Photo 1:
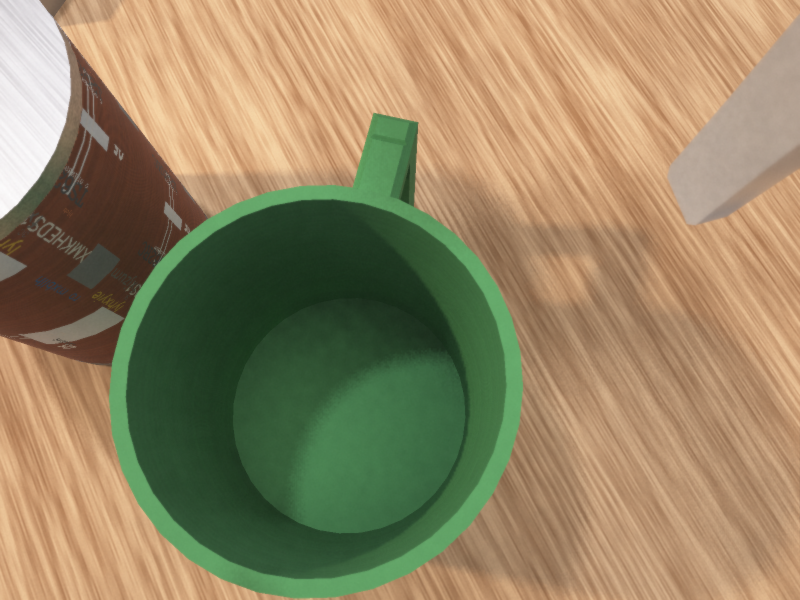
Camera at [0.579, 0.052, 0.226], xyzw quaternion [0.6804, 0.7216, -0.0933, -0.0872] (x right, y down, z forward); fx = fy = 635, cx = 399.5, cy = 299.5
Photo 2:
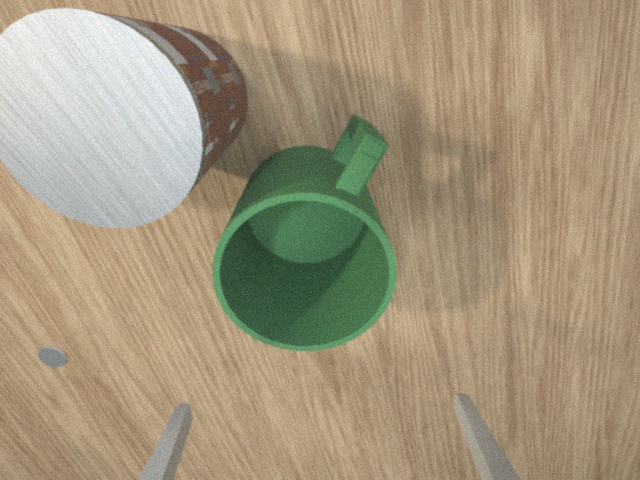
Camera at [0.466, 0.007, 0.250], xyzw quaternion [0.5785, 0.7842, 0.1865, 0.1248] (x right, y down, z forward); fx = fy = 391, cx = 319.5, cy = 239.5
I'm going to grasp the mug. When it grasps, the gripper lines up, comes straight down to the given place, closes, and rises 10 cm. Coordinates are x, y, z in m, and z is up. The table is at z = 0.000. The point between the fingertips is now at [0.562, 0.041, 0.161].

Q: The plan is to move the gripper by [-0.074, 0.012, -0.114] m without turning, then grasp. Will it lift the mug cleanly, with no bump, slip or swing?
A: No
